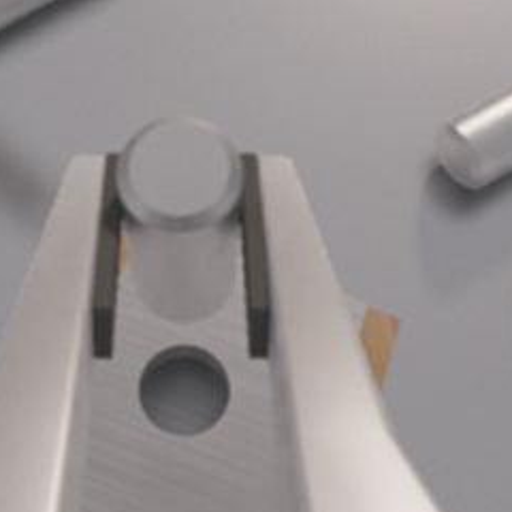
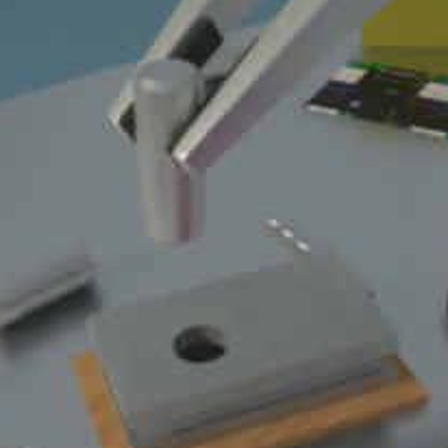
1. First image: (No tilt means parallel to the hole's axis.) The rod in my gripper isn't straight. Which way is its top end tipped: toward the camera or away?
Toward the camera.

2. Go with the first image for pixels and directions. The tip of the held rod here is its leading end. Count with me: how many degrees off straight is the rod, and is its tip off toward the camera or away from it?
4 degrees, away from the camera.

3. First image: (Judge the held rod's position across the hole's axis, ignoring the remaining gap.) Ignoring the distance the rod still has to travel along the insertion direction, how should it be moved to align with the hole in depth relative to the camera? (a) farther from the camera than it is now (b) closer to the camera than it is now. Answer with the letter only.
b

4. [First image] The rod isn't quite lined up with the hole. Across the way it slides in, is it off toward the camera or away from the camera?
away
